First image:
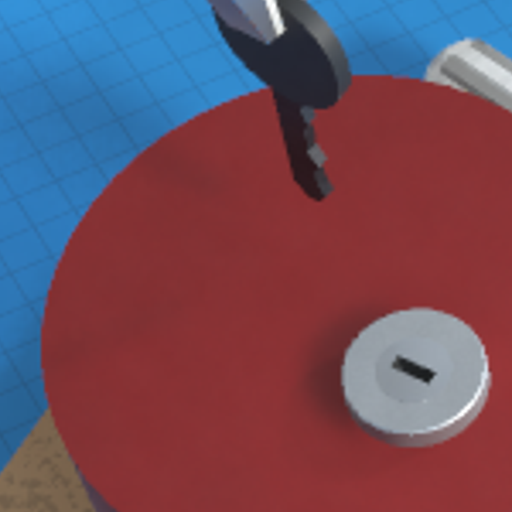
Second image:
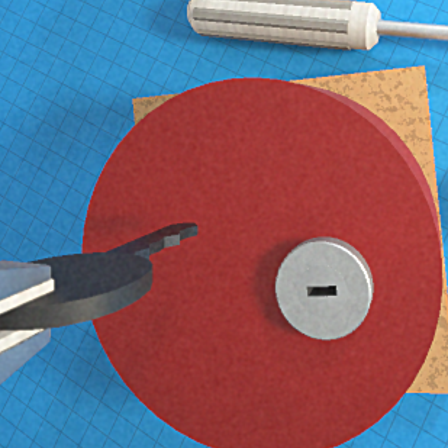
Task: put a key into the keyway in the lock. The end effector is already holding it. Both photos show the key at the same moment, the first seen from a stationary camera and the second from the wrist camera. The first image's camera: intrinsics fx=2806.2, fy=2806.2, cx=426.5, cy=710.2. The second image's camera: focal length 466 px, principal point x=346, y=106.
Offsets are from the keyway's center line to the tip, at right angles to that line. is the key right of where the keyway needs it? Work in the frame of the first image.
no
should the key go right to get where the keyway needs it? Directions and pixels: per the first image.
yes
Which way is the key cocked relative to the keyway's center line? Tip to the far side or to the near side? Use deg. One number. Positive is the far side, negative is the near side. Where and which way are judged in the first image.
0
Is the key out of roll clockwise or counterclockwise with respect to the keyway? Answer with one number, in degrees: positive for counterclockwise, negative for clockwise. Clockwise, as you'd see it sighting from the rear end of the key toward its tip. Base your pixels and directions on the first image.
-6
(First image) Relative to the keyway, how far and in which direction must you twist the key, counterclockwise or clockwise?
Twist it 6° counterclockwise.
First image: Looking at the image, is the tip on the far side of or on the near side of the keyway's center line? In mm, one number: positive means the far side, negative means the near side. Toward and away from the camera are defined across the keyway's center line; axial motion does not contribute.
38
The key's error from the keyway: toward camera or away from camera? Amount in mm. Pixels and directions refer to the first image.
Away from camera, 38 mm.
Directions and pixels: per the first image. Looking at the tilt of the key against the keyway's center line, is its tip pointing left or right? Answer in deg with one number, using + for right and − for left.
-1
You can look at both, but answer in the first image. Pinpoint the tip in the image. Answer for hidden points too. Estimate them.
x=316, y=194
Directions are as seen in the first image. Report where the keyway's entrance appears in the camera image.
x=413, y=369
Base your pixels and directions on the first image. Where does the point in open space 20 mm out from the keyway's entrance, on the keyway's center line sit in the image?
x=399, y=308
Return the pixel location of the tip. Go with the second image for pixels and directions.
x=190, y=227
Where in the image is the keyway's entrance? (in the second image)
x=321, y=291
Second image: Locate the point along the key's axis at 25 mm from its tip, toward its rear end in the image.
x=133, y=254
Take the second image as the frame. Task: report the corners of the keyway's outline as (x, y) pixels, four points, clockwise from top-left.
x=306, y=286, x=336, y=285, x=337, y=295, x=307, y=296
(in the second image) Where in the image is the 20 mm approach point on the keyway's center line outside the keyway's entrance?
x=302, y=324
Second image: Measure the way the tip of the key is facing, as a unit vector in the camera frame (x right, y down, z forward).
[0.17, 0.02, 0.99]
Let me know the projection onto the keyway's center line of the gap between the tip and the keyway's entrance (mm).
7
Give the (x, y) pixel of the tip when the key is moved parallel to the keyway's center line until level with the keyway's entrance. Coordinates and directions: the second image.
x=203, y=220
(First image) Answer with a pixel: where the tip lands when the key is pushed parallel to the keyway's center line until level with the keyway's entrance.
x=323, y=217
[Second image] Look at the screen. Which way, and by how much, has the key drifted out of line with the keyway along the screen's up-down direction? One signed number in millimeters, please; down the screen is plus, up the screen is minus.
-18 mm
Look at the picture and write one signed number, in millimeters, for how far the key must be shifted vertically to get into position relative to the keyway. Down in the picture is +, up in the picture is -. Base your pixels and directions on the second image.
+18 mm
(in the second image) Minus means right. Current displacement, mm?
35 mm
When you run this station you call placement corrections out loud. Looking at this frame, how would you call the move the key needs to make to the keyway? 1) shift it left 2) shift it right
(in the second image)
2
